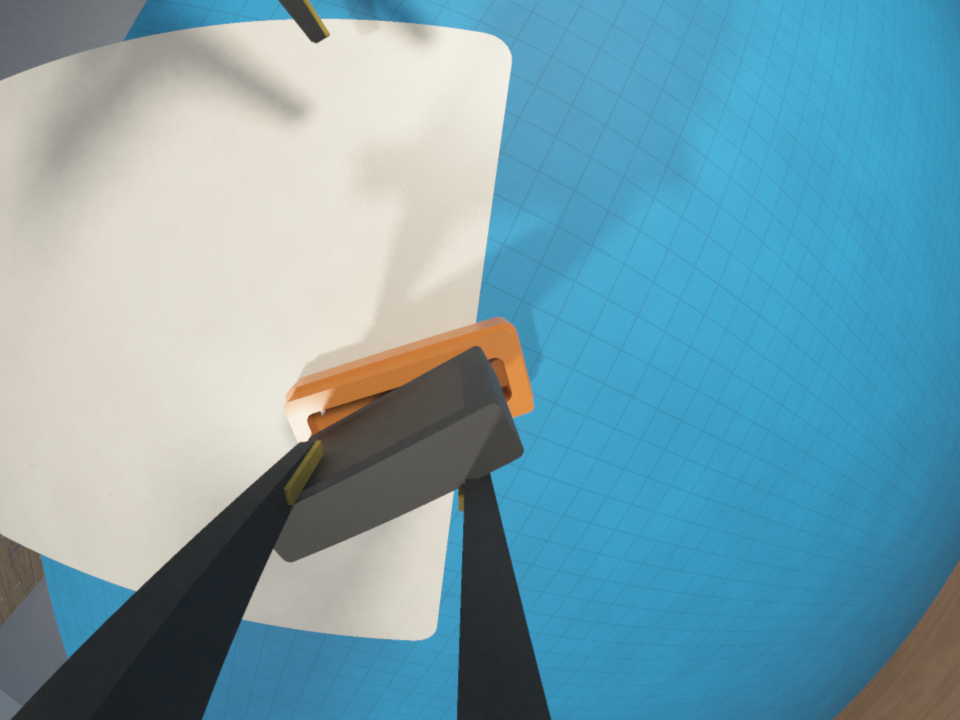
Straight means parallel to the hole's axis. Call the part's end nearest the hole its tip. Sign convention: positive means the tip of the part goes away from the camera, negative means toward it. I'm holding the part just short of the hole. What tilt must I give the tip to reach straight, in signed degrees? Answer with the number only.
2

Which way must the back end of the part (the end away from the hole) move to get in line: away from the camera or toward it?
Toward it

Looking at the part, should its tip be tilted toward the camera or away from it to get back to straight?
away

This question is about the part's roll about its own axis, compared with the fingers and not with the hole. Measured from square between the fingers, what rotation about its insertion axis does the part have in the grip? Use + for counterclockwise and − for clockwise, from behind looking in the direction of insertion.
28°

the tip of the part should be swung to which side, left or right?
left

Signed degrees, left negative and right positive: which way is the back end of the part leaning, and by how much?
-3°

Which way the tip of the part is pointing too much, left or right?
It points too much to the right.

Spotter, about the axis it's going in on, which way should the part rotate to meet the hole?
Clockwise

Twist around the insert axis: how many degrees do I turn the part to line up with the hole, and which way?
13°, clockwise

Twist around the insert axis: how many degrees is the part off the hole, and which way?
13°, counterclockwise

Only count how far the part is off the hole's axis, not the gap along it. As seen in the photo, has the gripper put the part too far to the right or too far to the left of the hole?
It has put it too far to the left.
